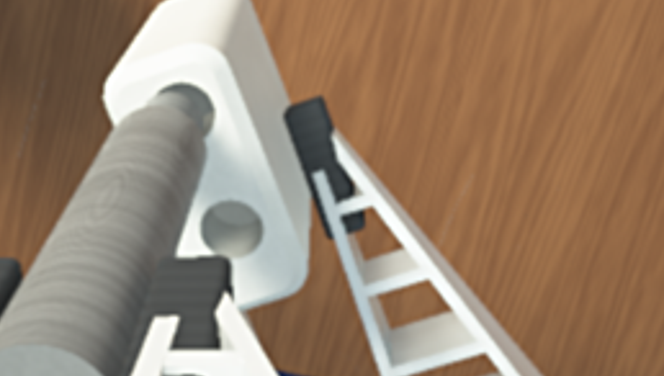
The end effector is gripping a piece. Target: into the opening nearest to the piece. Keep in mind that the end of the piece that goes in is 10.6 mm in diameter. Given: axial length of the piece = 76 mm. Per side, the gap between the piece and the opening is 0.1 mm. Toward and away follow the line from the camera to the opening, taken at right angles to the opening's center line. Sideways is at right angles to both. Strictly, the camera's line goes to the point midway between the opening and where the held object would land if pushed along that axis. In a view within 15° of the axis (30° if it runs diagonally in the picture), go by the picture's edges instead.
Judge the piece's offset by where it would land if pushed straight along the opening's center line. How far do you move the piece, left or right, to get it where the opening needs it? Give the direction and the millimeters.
1.2 mm right
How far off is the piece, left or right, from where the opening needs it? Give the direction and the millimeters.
1.2 mm left
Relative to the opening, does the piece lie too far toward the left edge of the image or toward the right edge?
It lies too far toward the left edge.
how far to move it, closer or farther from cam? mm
closer, 2.0 mm
